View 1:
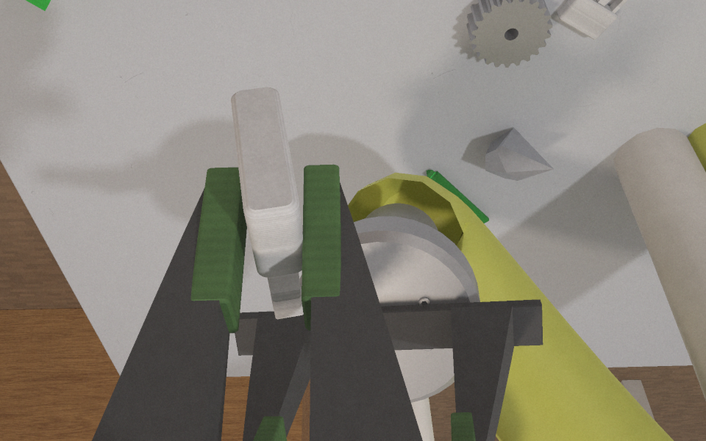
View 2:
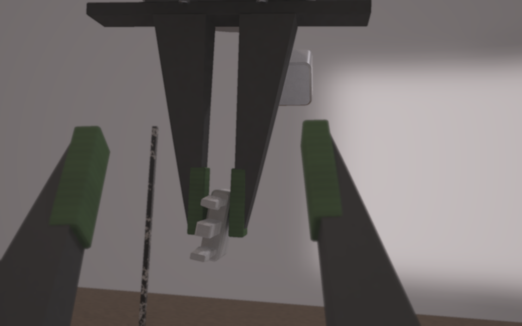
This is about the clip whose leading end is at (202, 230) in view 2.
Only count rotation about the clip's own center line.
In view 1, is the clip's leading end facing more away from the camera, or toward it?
away

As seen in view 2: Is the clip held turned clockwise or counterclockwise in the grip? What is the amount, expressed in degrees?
9° clockwise
